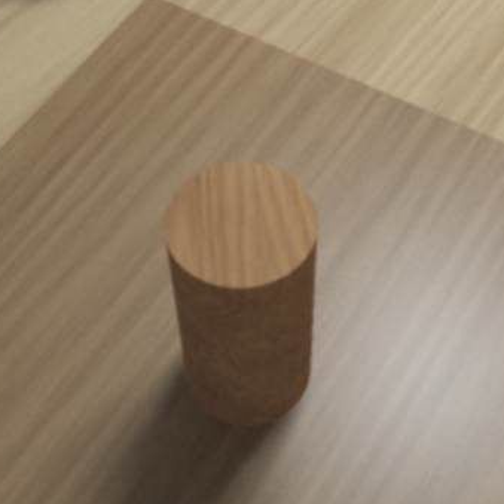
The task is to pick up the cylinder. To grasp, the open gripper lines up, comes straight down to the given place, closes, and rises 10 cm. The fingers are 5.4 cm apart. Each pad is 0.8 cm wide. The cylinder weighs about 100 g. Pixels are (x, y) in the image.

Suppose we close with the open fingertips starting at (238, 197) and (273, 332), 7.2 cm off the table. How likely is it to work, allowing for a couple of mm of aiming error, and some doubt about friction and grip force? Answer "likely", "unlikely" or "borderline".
likely
